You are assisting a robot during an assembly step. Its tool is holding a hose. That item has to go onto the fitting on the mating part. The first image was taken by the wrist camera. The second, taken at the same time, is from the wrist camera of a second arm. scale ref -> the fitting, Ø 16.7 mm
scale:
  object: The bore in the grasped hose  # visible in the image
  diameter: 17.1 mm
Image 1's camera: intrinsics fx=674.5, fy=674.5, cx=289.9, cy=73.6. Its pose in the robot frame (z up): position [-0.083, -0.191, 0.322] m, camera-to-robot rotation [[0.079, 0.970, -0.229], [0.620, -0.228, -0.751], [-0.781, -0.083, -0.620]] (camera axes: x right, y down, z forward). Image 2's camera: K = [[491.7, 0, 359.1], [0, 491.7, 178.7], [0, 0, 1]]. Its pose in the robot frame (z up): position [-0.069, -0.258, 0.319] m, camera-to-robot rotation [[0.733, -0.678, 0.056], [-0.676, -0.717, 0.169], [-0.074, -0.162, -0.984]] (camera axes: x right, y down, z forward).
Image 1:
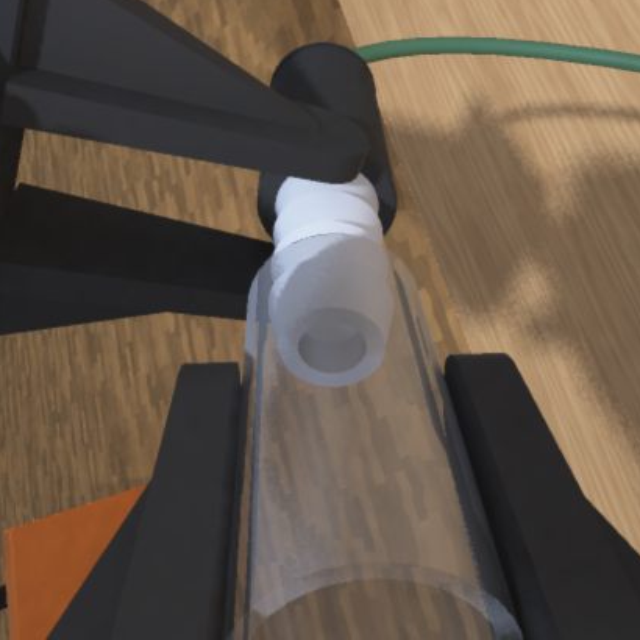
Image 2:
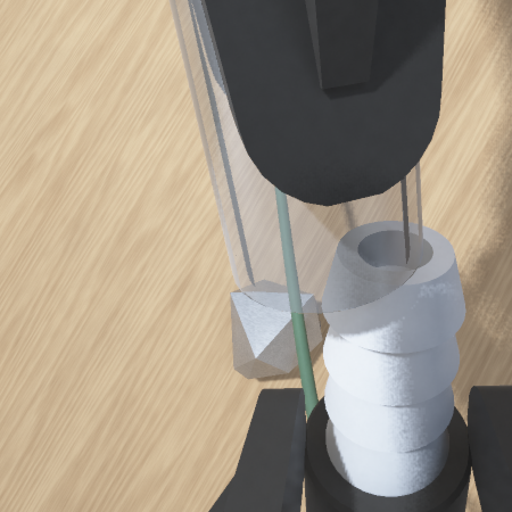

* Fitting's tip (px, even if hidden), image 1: (332, 348)
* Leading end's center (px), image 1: (333, 306)
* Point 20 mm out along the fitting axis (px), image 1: (338, 510)
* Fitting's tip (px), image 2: (395, 249)
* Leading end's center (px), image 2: (328, 253)
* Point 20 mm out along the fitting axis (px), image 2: (403, 68)
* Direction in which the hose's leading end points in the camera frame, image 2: [0.09, 0.91, 0.40]
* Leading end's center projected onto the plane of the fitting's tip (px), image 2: (328, 261)
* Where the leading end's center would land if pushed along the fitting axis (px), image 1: (332, 299)
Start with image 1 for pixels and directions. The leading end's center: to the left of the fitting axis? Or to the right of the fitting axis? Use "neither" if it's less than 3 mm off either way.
neither
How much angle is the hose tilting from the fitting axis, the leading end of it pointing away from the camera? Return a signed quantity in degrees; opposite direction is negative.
+5
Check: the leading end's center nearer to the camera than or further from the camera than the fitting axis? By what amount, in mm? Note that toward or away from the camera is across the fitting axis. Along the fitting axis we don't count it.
Nearer, 7.6 mm
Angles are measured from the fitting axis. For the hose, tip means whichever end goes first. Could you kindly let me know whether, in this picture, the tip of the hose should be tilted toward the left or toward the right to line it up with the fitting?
The tip should be tilted toward the right.
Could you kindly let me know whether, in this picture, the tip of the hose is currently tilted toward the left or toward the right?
The tip is tilted toward the left.
